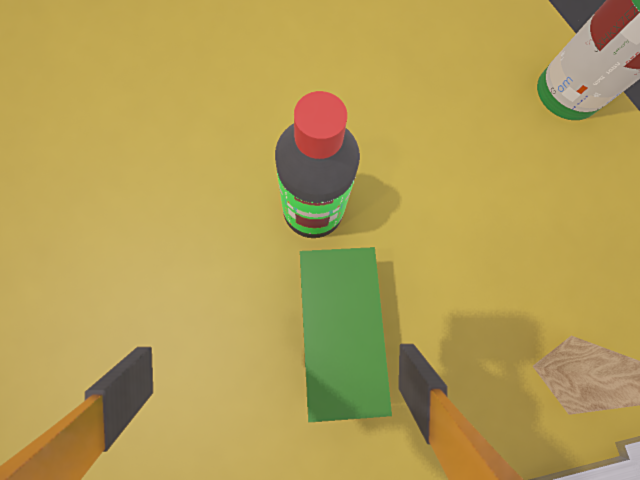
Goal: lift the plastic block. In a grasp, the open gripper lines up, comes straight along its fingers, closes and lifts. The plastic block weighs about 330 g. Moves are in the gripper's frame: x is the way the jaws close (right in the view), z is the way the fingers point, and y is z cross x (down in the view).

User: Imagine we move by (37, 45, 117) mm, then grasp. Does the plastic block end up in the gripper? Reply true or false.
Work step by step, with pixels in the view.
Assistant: Open fingertips: (273, 359) and (408, 358)
Their height above the table: 38 mm
Way in: clear.
The fingers overlap it by 28 mm from their tips.
Width at the pads: 54 mm
Once gripped, the pads press on it head-on.
Weight: about 330 g
Center of mass: (339, 330)
The pads can hold that.
Answer: true

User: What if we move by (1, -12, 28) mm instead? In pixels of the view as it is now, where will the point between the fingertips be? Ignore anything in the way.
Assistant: (283, 317)

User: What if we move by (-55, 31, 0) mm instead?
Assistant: (139, 445)
